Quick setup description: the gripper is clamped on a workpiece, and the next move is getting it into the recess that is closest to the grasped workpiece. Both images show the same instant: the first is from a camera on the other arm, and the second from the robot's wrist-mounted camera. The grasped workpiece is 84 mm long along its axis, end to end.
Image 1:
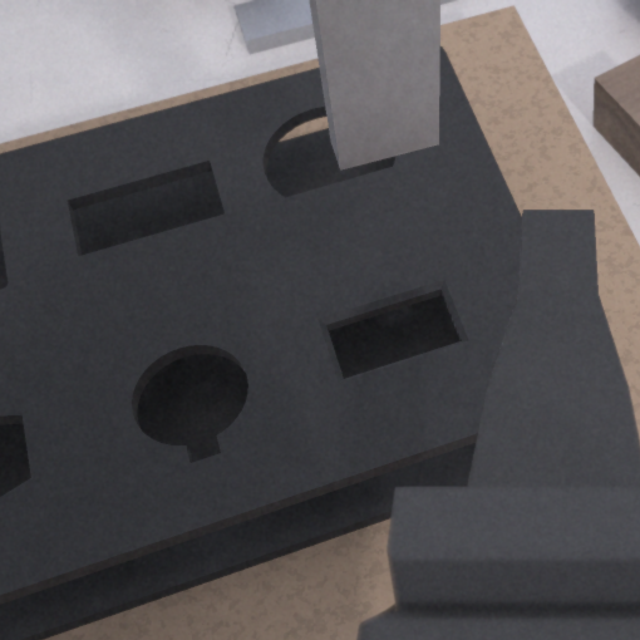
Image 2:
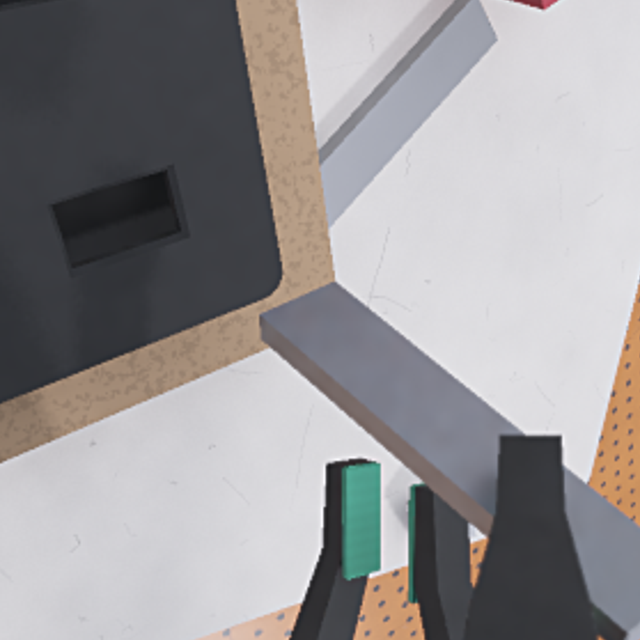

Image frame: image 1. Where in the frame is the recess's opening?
[392, 329]
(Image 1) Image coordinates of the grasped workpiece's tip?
[385, 144]
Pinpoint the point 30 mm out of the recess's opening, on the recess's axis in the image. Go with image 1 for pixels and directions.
[370, 237]
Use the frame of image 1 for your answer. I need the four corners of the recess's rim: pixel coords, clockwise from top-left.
[325, 321], [440, 285], [461, 337], [342, 375]
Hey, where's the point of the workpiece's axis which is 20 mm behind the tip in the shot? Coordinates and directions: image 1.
[380, 70]
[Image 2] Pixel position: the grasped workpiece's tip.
[297, 308]
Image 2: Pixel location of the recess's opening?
[122, 220]
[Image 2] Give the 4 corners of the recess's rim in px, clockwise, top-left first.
[54, 206], [169, 171], [184, 233], [74, 271]
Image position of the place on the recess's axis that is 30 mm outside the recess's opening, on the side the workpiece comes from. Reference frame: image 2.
[200, 272]
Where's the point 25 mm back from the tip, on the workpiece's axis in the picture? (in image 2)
[391, 387]
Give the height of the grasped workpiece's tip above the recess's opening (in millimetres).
52.4
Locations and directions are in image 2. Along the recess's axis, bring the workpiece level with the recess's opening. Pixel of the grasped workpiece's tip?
[150, 214]
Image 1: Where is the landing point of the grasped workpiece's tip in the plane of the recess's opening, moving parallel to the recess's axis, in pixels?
[421, 323]
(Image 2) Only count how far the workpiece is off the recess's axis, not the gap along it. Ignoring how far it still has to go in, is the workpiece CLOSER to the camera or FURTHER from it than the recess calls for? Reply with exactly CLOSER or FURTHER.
FURTHER
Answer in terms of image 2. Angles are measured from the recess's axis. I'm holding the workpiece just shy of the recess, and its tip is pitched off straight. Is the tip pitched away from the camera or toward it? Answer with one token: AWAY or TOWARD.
TOWARD
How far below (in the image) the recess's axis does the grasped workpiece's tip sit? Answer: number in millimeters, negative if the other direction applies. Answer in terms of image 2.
-4.0
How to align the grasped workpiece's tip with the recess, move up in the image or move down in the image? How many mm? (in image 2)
4.0 mm down
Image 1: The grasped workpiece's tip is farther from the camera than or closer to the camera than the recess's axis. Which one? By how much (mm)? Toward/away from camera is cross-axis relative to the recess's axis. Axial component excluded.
0.1 mm farther
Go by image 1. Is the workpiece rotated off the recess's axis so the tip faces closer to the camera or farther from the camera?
Farther
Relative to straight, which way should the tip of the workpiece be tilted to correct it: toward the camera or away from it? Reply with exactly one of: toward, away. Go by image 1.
toward
